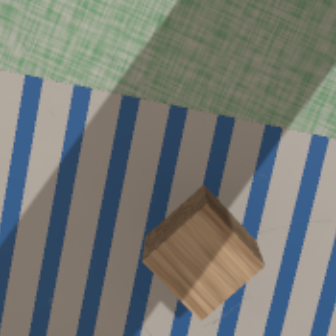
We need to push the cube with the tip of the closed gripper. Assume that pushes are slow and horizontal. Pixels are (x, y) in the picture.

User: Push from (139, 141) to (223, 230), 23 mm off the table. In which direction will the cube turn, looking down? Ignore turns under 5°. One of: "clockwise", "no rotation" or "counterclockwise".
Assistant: clockwise
